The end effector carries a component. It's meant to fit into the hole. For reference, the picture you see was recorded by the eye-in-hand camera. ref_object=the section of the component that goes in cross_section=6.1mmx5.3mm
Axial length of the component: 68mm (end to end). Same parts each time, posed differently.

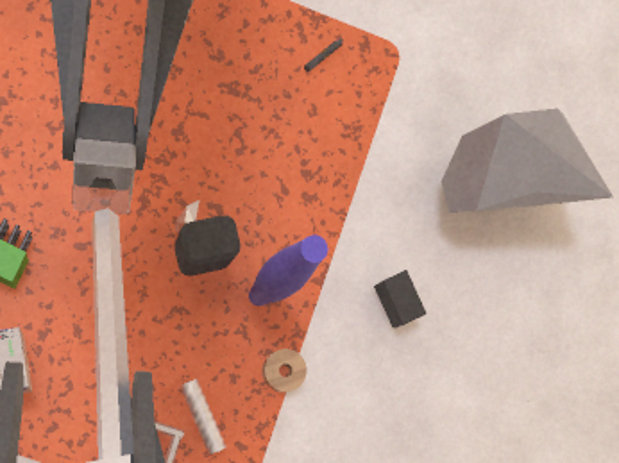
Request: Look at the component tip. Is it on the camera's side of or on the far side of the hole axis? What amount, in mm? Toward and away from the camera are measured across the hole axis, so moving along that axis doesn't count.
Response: Far side, 4.0 mm

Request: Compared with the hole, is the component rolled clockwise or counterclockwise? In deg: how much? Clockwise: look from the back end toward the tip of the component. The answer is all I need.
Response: Counterclockwise, 21°

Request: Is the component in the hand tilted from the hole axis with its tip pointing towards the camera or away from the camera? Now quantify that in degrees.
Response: Away, 1°
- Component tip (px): (105,218)
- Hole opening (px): (102,189)
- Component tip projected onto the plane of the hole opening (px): (105,205)

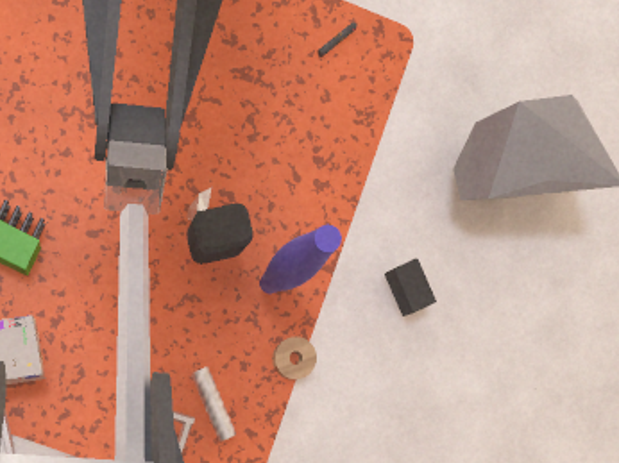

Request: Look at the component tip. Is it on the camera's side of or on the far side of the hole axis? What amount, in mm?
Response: 0.0 mm

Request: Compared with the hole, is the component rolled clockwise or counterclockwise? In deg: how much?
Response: 0°

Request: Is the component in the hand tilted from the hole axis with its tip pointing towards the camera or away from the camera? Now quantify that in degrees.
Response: 0°
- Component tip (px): (134,213)
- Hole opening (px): (134,190)
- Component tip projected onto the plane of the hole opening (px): (134,190)

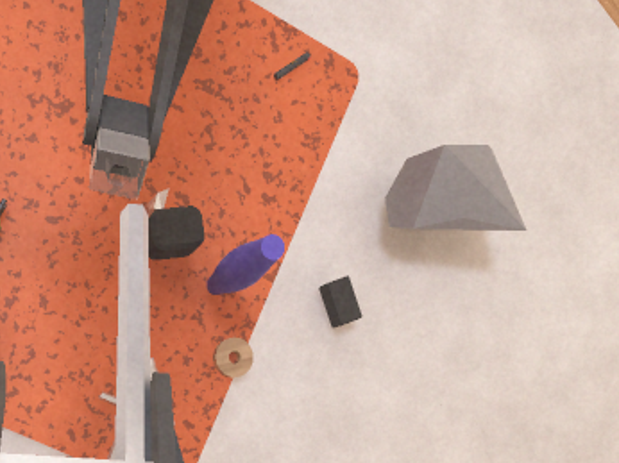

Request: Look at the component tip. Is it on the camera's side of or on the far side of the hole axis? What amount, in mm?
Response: Camera's side, 8.2 mm

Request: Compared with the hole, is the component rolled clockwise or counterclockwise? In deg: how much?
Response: Counterclockwise, 8°

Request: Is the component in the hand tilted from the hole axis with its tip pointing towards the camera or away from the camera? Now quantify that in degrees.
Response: 0°
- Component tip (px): (134,213)
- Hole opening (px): (118,175)
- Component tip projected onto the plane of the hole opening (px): (134,145)

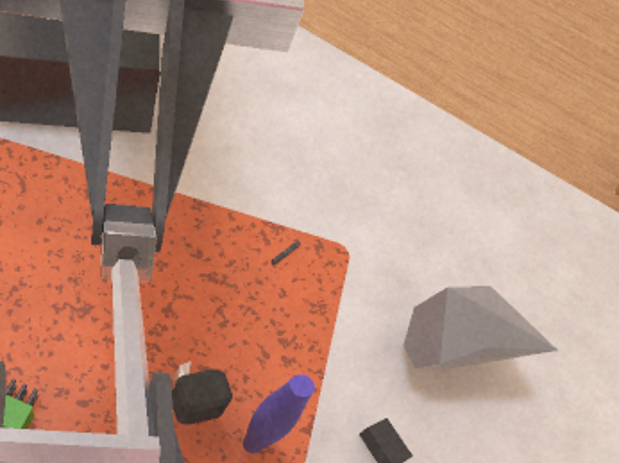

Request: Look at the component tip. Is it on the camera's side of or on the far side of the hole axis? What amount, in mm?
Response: Camera's side, 1.2 mm

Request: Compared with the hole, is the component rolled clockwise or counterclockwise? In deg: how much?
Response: 0°

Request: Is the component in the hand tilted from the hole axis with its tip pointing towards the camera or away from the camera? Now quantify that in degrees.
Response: Towards, 3°
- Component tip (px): (124,269)
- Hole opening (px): (128,258)
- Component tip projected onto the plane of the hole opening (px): (123,254)

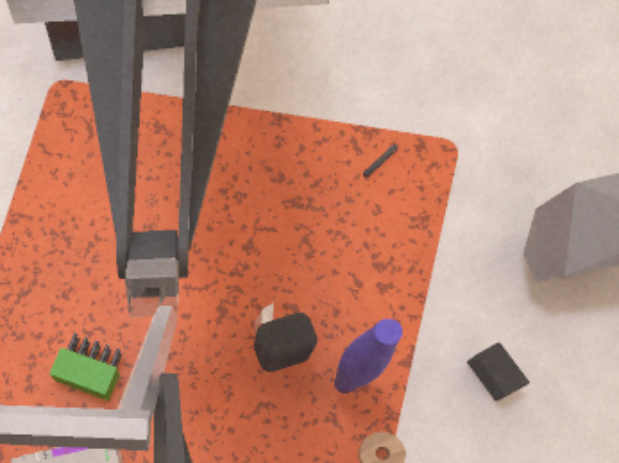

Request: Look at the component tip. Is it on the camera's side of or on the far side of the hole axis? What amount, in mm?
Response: Camera's side, 0.5 mm

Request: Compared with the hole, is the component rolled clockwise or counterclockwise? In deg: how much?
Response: Clockwise, 2°

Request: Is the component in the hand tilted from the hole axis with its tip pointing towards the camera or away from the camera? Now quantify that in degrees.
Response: Away, 20°
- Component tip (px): (165,316)
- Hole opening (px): (152,297)
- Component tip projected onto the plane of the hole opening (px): (166,296)

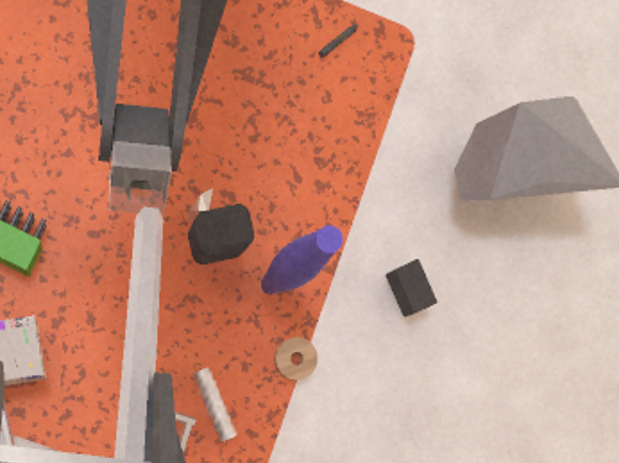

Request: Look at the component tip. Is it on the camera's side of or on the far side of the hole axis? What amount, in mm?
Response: Far side, 0.7 mm

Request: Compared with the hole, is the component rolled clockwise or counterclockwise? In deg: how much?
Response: Clockwise, 1°

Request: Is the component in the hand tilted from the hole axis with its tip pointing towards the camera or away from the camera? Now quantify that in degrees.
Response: Away, 1°
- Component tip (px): (149,216)
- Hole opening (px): (138,191)
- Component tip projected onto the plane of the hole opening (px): (149,194)

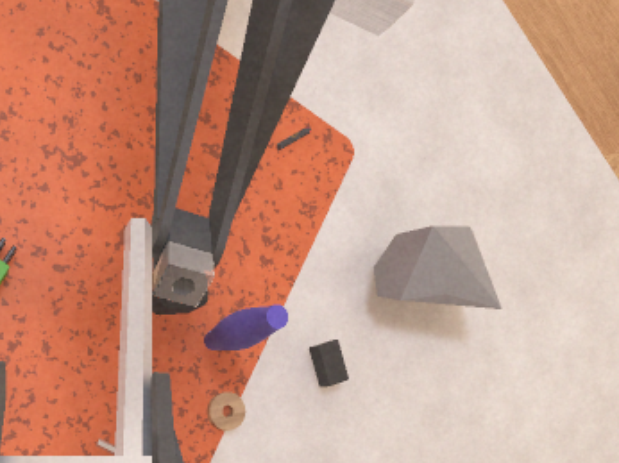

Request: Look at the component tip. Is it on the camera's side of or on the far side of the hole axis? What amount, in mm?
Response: Camera's side, 25.2 mm

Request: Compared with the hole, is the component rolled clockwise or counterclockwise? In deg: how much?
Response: Counterclockwise, 21°

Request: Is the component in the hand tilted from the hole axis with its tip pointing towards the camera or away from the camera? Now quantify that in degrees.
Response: Away, 3°
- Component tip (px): (138,227)
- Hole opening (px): (183,286)
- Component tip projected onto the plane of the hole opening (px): (138,205)

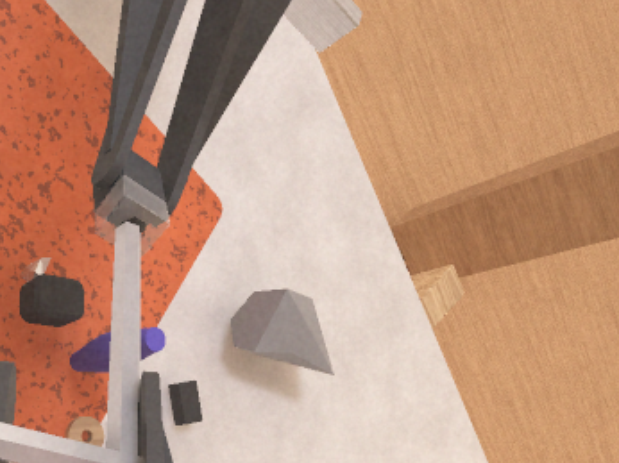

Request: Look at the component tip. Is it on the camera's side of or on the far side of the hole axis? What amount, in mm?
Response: Camera's side, 0.9 mm

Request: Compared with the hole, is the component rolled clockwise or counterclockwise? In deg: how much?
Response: Counterclockwise, 15°

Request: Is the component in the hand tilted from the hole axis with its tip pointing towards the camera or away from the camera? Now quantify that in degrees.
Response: Away, 1°
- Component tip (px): (128,232)
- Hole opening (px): (133,229)
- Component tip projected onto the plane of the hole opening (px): (127,226)
